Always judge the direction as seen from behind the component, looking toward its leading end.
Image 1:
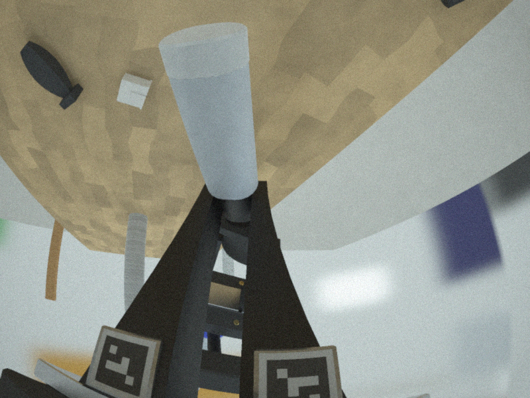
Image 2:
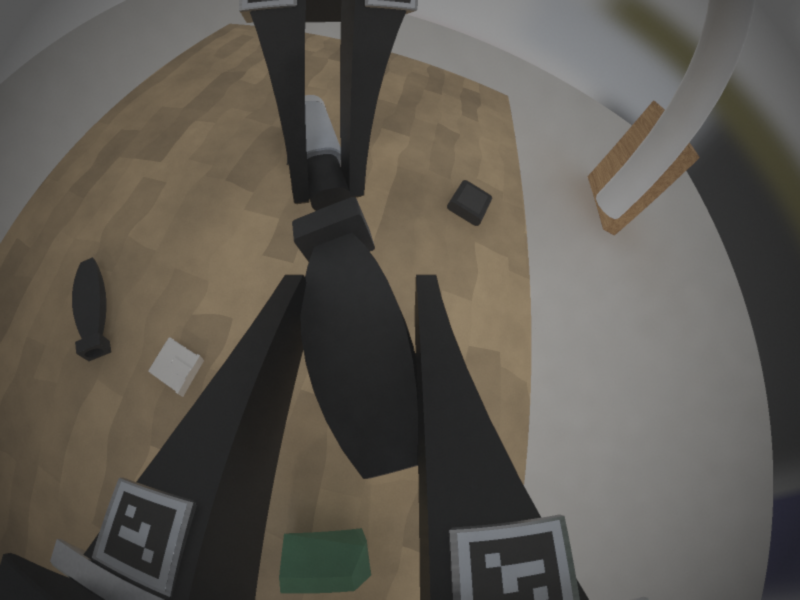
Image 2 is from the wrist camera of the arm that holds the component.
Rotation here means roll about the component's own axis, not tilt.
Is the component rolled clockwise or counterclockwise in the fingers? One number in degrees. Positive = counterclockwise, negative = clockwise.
12

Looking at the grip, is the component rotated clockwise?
No
